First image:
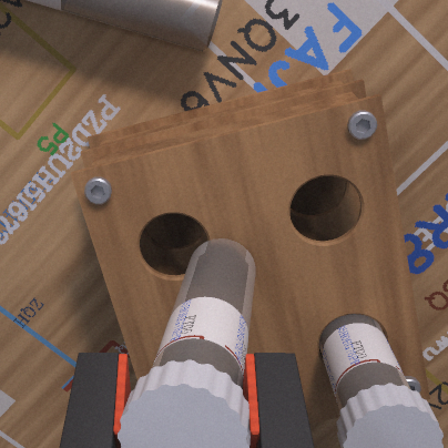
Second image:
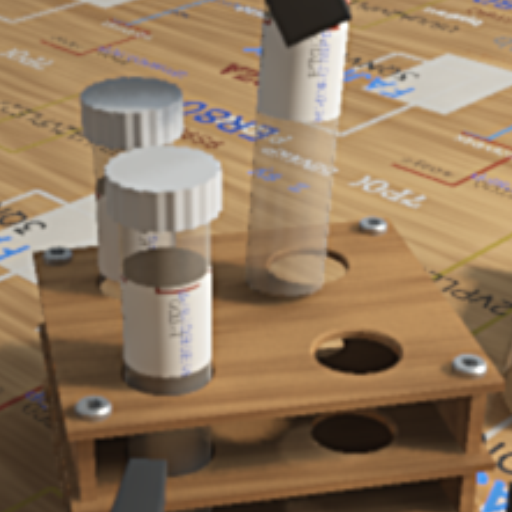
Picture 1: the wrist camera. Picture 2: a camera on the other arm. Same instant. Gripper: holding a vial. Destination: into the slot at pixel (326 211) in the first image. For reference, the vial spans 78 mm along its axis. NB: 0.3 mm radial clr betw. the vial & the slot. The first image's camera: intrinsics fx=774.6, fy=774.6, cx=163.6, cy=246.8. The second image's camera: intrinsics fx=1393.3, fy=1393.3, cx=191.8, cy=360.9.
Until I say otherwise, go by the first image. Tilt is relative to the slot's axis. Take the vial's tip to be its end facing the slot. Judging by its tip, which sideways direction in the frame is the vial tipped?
Right

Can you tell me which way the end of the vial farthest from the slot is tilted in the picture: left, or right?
Left

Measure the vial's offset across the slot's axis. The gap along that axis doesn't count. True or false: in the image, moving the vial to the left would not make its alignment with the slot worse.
False

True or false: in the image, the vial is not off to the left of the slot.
False

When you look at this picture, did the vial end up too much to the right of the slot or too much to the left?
left

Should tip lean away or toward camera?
toward

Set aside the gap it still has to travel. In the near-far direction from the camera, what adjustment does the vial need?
Move it nearer the camera.

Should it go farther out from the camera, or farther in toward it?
Farther in toward the camera, 7.1 mm.

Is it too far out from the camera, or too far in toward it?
Too far out from the camera, 7.1 mm.
